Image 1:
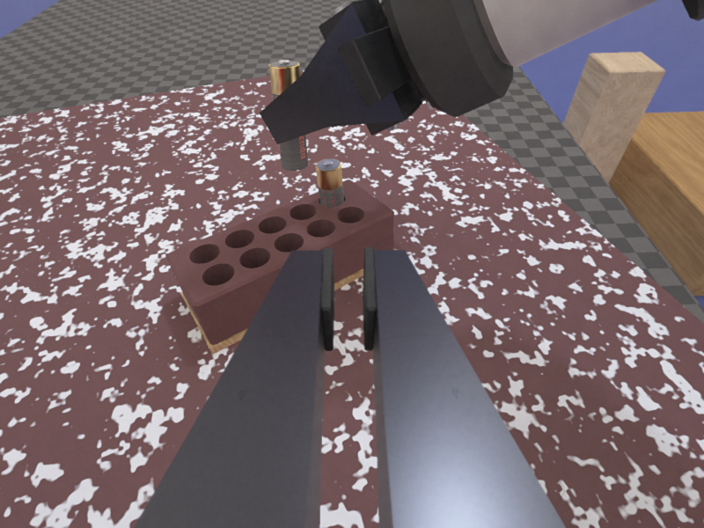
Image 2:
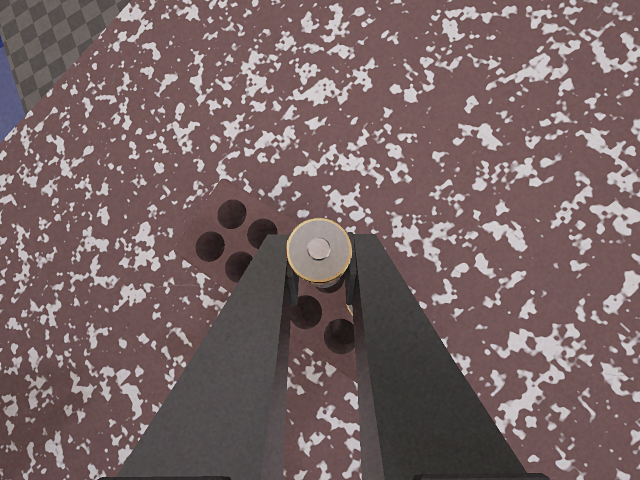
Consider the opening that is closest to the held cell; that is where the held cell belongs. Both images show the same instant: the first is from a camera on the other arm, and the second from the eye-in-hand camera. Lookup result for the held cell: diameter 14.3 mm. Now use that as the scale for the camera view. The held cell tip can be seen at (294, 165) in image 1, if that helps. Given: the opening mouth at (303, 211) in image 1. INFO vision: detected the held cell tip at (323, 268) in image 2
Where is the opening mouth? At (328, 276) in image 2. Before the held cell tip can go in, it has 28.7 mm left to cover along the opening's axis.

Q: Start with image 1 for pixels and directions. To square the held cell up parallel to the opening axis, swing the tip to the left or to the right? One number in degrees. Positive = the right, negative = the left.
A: 3.3
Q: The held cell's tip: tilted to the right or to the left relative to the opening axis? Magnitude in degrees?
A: left, 3.3°
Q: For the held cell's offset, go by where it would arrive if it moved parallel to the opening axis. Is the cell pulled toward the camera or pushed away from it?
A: pushed
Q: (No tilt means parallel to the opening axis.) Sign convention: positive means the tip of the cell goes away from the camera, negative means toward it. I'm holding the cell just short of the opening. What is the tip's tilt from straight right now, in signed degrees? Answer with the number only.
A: -5.2
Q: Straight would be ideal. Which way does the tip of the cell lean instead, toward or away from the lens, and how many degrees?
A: Toward the lens, 5.2°
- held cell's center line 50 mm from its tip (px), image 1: (284, 63)
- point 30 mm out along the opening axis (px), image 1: (295, 165)
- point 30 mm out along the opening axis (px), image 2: (319, 272)
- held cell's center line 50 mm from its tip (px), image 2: (318, 249)
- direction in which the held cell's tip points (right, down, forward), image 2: [0.02, 0.17, 0.99]
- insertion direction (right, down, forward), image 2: [0.12, 0.16, 0.98]
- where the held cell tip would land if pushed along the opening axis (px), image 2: (331, 273)
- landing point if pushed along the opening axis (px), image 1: (302, 210)
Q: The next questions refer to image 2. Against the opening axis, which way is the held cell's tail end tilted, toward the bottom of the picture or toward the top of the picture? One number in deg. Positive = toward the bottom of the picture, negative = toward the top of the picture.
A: -0.1
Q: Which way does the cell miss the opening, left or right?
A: right
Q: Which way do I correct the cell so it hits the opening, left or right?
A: left
